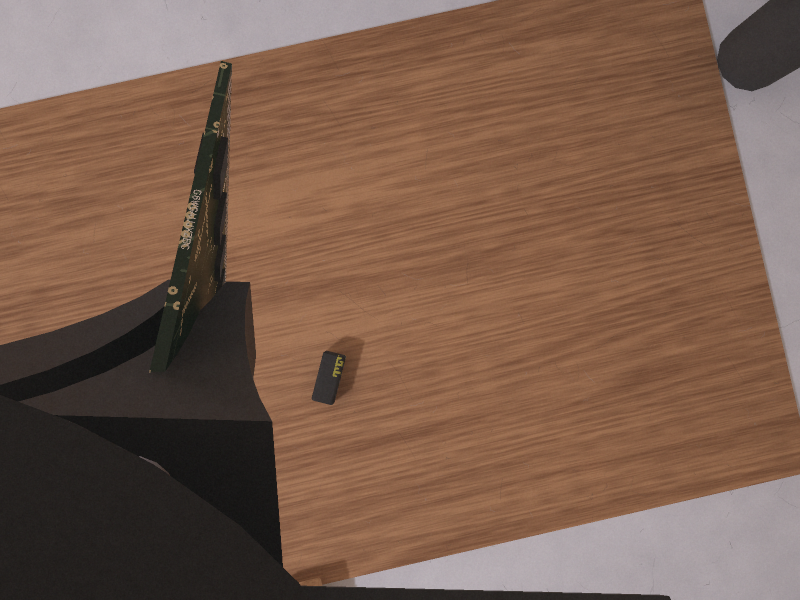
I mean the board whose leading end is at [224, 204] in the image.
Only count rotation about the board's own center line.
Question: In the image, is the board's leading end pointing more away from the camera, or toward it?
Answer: Away
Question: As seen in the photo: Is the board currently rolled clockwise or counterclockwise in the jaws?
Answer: Clockwise
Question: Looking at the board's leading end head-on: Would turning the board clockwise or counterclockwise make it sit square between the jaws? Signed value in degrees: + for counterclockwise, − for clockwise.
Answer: -15
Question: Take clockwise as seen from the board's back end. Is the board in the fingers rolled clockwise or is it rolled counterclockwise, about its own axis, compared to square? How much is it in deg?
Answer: Clockwise, 15 degrees
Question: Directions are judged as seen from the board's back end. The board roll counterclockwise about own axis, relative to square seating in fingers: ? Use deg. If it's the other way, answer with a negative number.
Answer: -15
